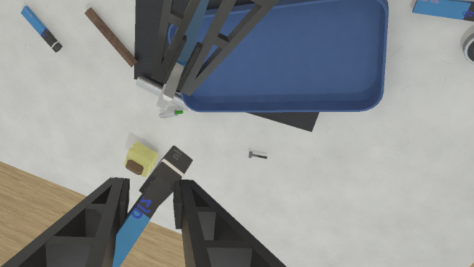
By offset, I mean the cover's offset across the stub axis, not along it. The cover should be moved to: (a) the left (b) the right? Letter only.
a
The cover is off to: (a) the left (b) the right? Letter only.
b
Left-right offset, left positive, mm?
-11.6 mm
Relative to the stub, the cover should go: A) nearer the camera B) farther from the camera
A
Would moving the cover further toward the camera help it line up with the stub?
Yes
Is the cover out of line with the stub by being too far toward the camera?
No
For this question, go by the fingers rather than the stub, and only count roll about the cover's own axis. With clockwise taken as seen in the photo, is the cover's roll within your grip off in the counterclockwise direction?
No
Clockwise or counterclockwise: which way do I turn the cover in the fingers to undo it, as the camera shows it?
counterclockwise
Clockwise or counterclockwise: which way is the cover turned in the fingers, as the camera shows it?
clockwise
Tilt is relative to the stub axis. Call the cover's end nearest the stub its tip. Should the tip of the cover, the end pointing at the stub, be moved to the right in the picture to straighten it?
No
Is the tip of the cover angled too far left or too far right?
Too far right
